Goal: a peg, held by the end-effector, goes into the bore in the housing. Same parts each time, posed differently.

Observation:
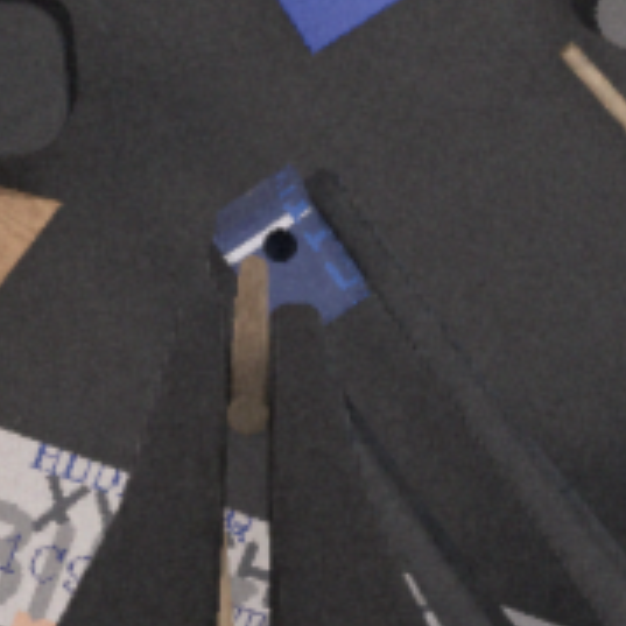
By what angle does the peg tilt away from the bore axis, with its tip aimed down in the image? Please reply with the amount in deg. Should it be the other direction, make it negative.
0

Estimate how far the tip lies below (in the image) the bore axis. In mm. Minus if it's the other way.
-2.9

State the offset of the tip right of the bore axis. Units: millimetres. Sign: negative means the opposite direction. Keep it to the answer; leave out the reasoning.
-4.3
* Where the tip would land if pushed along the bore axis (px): (254, 228)

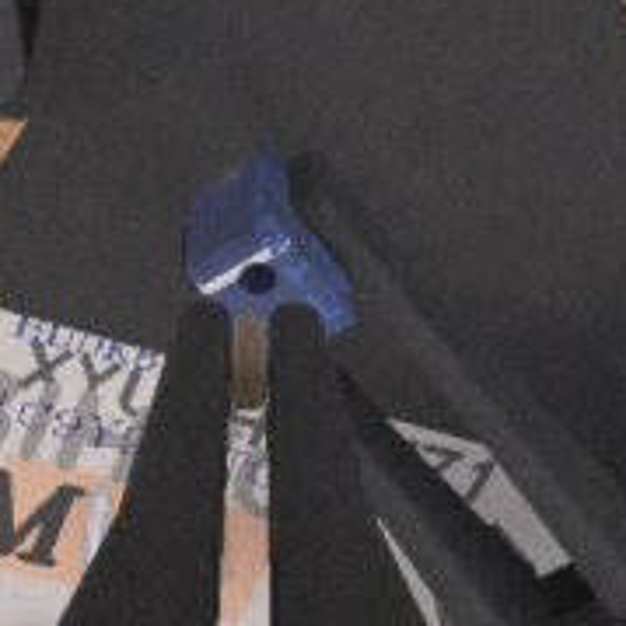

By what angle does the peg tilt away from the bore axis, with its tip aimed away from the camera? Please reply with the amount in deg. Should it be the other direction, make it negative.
+29

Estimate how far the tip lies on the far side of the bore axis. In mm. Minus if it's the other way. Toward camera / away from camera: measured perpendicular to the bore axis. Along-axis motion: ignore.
+1.2

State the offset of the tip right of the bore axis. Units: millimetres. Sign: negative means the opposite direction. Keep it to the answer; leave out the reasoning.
-1.1
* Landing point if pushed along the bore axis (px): (250, 285)

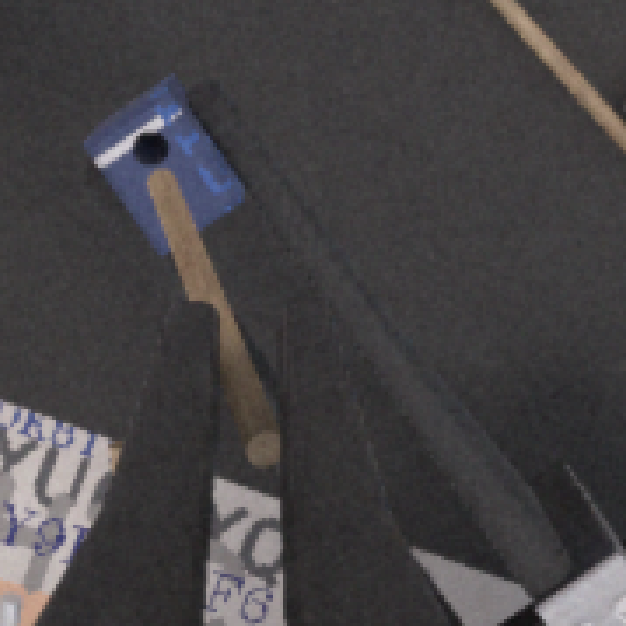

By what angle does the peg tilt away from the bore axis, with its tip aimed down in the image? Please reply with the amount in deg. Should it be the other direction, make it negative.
-15

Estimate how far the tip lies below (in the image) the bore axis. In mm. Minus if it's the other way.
+1.2

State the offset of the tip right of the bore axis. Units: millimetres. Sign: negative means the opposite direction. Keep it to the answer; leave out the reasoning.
+3.4
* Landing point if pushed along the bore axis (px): (171, 156)

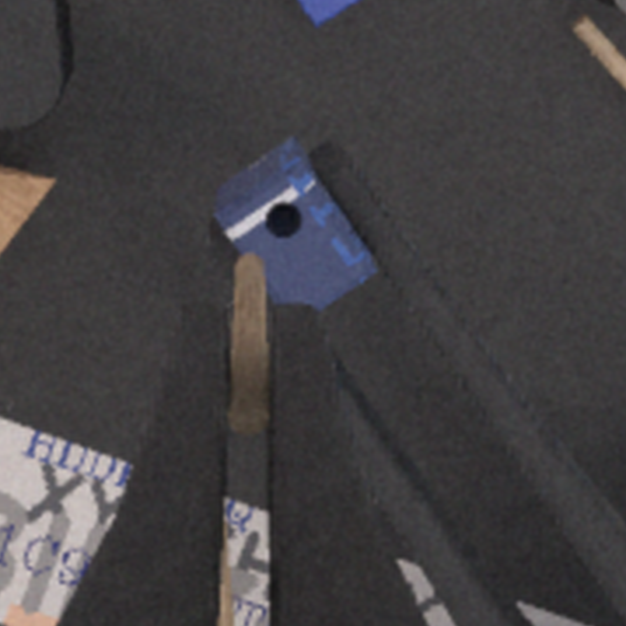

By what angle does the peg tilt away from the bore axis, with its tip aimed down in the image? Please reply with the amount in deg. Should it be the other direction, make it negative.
0

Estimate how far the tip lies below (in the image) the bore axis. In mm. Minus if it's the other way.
+3.2

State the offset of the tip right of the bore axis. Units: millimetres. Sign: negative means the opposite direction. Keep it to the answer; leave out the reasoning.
-5.2
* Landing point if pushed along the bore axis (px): (251, 239)

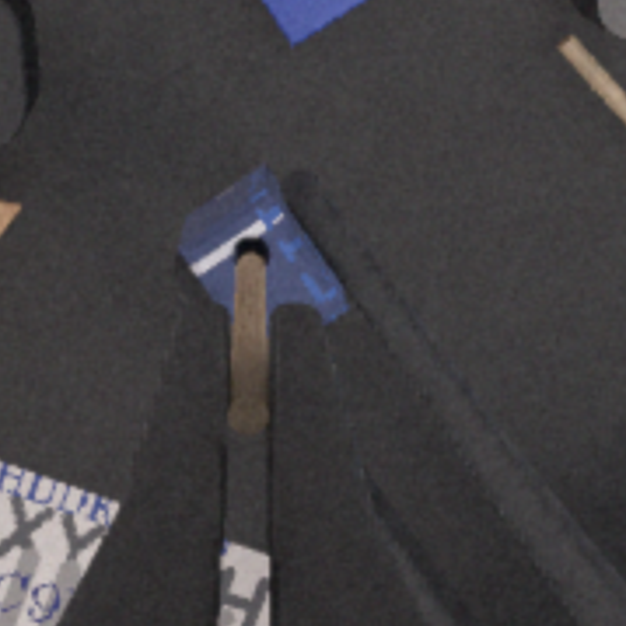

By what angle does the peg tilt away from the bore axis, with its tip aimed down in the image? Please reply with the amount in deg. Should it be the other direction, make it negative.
0

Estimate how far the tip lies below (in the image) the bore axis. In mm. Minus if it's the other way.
0.0

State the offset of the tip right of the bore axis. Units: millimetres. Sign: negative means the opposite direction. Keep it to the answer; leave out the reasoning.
0.0
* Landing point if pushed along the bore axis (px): (251, 254)
